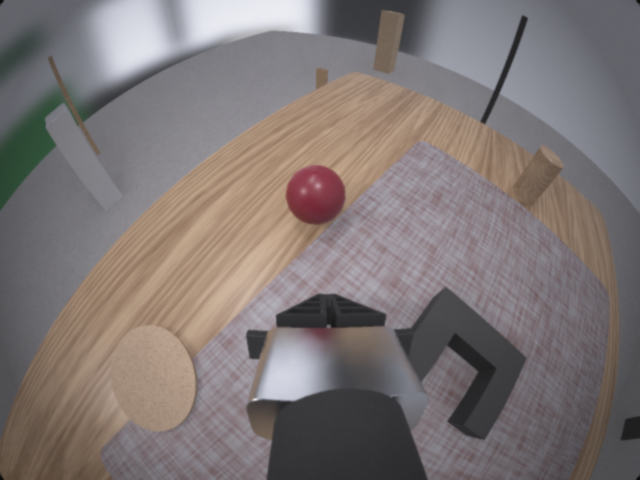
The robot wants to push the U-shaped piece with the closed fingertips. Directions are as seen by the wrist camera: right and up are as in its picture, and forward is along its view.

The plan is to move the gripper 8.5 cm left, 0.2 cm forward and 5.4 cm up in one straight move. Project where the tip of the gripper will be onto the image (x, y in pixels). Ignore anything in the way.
(217, 229)

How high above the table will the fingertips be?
3.1 cm

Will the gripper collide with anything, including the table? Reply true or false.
false

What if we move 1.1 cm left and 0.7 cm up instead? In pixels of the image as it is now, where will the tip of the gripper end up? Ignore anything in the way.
(310, 293)

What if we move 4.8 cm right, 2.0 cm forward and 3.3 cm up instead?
(384, 255)

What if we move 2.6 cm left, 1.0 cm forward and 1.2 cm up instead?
(292, 284)
